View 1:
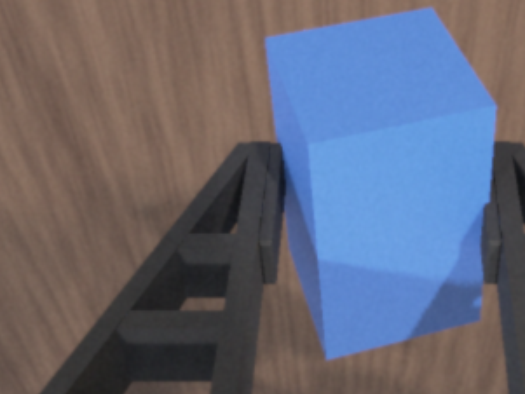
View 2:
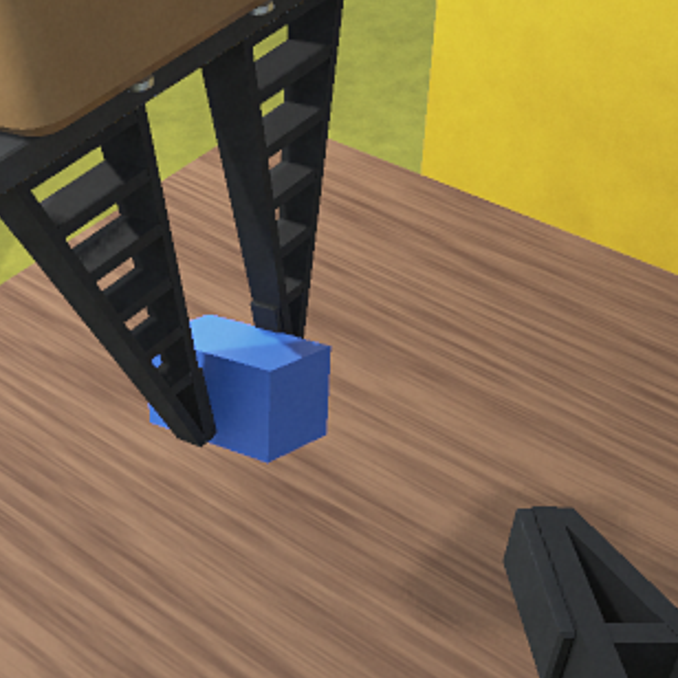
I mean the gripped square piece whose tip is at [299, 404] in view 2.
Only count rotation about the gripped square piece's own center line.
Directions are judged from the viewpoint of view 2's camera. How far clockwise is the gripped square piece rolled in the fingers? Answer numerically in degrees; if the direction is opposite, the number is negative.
17.1

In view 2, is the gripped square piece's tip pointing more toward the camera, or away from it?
Toward
